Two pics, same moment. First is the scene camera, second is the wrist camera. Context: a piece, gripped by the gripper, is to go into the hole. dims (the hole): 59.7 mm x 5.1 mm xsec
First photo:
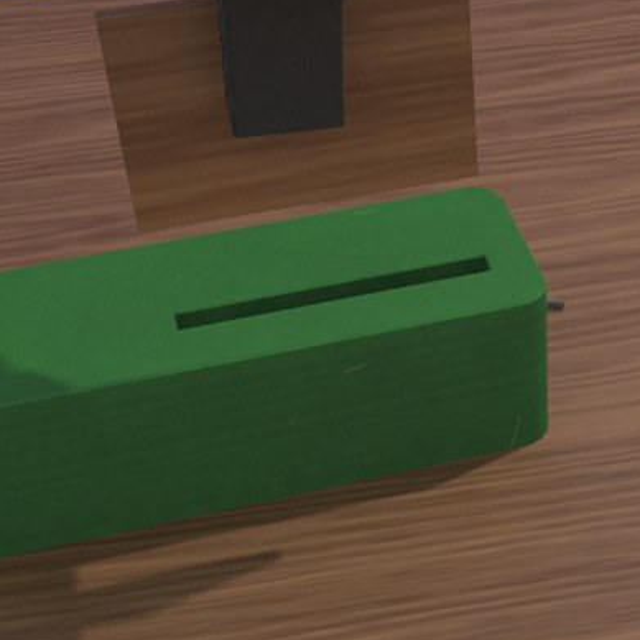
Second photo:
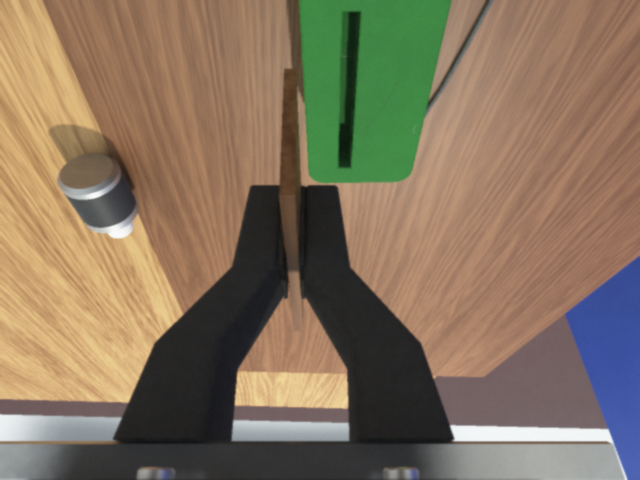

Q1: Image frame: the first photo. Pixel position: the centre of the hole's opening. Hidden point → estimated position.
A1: (334, 291)
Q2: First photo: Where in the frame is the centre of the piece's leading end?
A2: (310, 200)
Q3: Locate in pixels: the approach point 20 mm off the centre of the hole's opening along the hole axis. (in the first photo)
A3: (324, 202)
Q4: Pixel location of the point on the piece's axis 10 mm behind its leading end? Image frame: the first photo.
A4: (303, 148)
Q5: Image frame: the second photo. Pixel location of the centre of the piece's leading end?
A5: (295, 161)
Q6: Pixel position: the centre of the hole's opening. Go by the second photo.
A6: (347, 103)
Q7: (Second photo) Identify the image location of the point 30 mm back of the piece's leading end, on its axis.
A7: (294, 249)
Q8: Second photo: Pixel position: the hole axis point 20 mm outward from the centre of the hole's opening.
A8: (350, 144)
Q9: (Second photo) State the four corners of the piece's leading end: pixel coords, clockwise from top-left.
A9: (283, 67), (296, 67), (303, 223), (294, 223)
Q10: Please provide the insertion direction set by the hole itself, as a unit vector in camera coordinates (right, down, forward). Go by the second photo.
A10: [0.00, -0.81, 0.58]
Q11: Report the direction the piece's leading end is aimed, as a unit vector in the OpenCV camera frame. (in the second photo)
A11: [-0.02, -0.81, 0.58]
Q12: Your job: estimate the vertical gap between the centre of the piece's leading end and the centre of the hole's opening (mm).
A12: 31.8 mm
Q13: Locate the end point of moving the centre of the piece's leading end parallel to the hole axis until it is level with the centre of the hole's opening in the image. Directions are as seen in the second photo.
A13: (298, 92)
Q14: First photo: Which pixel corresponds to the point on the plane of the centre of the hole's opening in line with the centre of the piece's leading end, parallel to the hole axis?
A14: (327, 347)
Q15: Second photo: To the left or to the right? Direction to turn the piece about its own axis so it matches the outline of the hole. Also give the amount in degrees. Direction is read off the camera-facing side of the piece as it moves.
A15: Left, 1 degree
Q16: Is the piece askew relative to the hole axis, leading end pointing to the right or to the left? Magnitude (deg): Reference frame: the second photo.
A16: Left, 1 degree
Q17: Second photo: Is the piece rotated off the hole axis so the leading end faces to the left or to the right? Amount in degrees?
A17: Left, 1 degree
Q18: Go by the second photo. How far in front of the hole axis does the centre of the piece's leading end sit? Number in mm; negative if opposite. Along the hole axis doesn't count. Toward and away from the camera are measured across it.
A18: +4.6
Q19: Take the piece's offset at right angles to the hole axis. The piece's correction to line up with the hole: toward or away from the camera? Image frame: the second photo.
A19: Away
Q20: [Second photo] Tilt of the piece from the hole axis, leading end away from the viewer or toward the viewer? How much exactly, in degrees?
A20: 0 degrees
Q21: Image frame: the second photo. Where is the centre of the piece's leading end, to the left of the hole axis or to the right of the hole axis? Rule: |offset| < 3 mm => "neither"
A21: Left
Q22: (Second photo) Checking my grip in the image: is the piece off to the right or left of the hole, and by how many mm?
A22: Left, 16.2 mm
